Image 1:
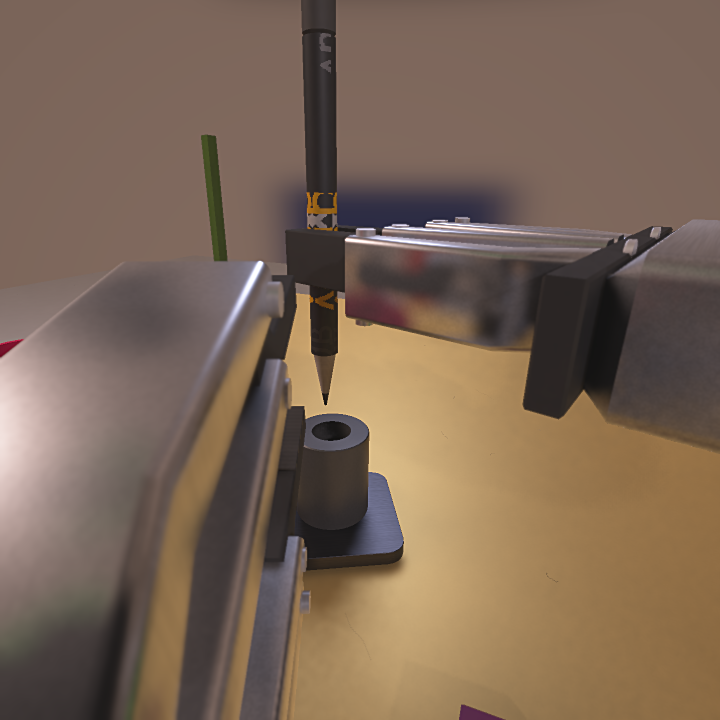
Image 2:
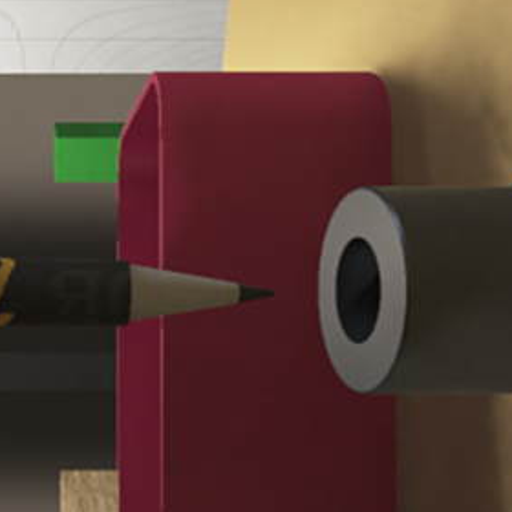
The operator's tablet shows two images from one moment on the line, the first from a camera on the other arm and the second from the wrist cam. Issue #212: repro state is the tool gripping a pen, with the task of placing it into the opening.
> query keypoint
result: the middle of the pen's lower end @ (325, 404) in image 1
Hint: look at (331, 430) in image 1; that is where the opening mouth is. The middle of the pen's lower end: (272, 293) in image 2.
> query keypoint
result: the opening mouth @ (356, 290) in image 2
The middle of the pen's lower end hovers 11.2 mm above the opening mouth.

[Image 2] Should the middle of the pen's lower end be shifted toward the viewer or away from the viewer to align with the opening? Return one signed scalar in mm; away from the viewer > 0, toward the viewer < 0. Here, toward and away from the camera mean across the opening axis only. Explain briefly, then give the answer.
Image 2: leading end at (272, 293), opening at (356, 290)
Image 1: leading end at (325, 404), opening at (331, 430)
Let g be the gap along the axis, d the offset away from image 2's camera, and s the offset downward in image 2
s ≈ 0.5 mm
In image 2 it looks 11.0 mm out along the axis: 0.92 g + 0.39 d = 11.0
In image 1 it looks -2.0 mm across the axis (right is positive): -0.99 d - 0.12 s = -2.0
Solving: g = 11.1 mm, d = 2.0 mm
Final answer: -2.0
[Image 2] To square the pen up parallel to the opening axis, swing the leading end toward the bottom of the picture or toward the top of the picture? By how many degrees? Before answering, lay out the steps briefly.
Leading end at (272, 293)
30 mm back along its center line: (63, 292)
If it were straight, that would be at (63, 293)
The difference has a component of 1.4 px toward the top of the picture
At about 6.97 px/mm, that's 1.4 / 6.97 = 0.2 mm
Its rear end leans asin(0.2 / 30) = 0° that way
Final answer: 0°
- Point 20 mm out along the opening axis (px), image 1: (330, 382)
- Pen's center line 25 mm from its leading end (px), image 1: (324, 340)
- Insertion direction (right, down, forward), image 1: [-0.01, 0.93, 0.37]
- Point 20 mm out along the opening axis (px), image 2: (214, 290)
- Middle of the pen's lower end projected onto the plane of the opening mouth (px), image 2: (350, 293)
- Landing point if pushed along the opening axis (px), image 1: (326, 431)
